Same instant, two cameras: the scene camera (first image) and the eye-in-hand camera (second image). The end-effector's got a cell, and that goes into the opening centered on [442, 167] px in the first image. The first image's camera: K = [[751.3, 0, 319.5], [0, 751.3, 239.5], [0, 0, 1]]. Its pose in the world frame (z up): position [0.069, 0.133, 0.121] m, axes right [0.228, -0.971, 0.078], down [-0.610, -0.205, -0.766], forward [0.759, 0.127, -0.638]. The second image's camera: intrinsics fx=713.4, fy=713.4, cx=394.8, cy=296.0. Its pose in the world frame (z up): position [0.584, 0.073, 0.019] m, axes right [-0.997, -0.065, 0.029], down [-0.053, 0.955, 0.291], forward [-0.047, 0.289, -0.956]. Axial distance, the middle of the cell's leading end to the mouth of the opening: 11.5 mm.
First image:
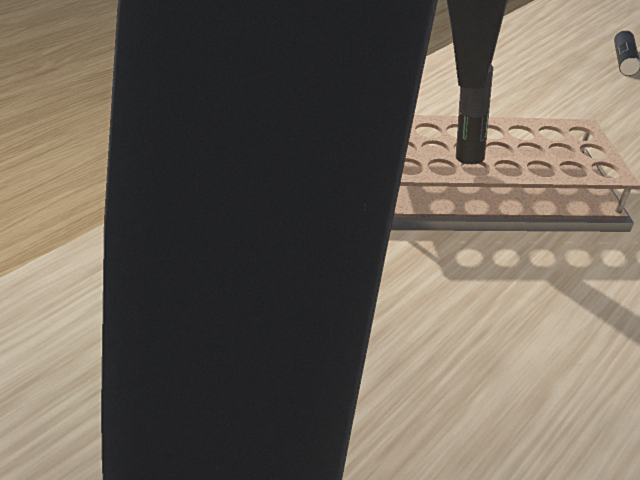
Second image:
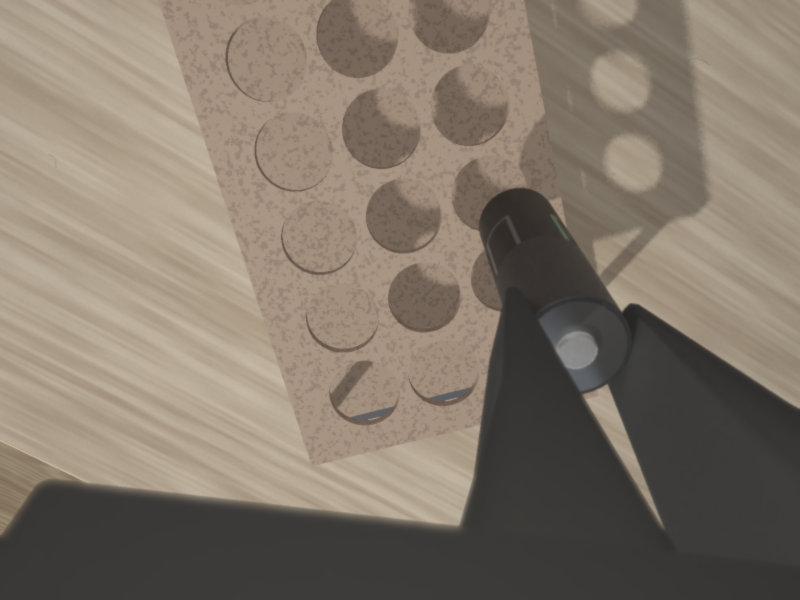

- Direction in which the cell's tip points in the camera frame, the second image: [0.00, -0.42, 0.91]
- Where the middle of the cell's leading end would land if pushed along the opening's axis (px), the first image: (466, 170)
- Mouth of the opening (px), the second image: (507, 276)
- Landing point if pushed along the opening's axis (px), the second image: (509, 216)
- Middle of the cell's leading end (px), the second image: (517, 224)
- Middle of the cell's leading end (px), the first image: (470, 157)

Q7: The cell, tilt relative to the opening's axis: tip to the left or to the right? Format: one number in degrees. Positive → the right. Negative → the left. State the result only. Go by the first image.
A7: 8

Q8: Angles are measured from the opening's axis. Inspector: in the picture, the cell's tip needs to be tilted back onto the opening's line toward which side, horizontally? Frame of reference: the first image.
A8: Left
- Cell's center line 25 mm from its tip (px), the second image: (533, 258)
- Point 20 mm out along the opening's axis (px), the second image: (520, 296)
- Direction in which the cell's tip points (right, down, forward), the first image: [0.05, 0.80, 0.60]

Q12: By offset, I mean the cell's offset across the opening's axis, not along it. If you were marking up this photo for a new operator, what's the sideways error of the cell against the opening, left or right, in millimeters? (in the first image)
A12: Right, 17.9 mm

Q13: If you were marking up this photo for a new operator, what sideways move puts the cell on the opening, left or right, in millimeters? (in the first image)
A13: Left, 17.9 mm

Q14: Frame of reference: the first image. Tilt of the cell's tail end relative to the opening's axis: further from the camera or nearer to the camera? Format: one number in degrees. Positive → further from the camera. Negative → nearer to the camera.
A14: 1
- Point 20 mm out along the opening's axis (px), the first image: (447, 143)
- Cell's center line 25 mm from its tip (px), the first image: (472, 126)

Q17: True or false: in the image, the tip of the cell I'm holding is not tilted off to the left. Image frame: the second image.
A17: True
